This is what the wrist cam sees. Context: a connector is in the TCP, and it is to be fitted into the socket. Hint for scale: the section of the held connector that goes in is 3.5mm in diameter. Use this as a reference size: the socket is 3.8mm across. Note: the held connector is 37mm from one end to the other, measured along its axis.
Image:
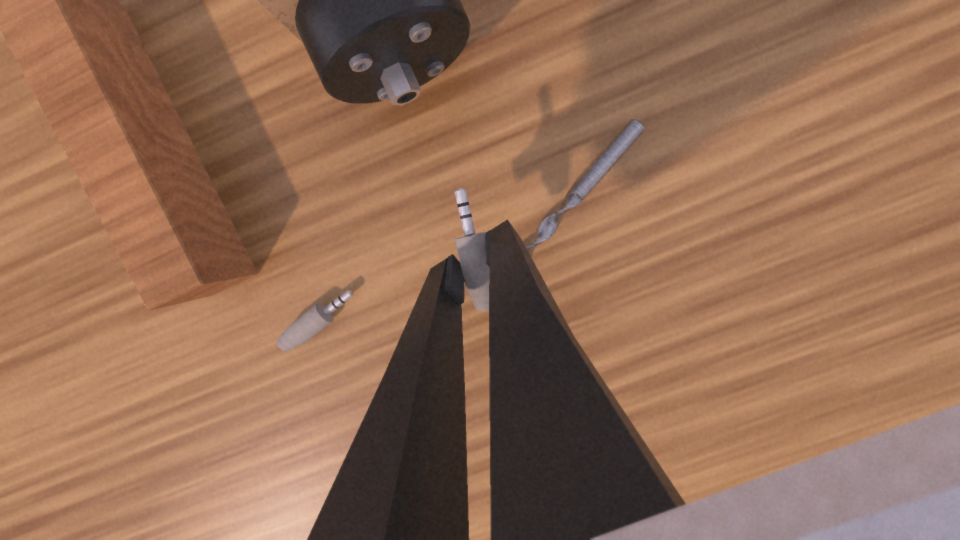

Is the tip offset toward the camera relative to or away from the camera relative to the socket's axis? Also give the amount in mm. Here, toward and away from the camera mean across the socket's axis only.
Toward, 5 mm
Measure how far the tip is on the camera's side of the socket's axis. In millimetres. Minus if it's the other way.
+5
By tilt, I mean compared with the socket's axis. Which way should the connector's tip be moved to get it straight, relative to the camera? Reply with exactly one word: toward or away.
away
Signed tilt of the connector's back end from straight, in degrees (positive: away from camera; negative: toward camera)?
+4°
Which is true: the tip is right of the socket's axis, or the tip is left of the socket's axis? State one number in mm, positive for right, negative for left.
+3
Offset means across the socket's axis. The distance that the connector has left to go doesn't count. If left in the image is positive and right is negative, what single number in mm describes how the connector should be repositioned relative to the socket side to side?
+3 mm
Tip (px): (459, 188)
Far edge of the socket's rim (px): (407, 99)
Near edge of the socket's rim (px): (405, 95)
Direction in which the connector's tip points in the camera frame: [-0.22, -0.97, -0.14]
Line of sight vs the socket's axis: 70°
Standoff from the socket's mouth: 32 mm
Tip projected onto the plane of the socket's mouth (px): (413, 87)
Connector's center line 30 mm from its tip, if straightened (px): (501, 281)
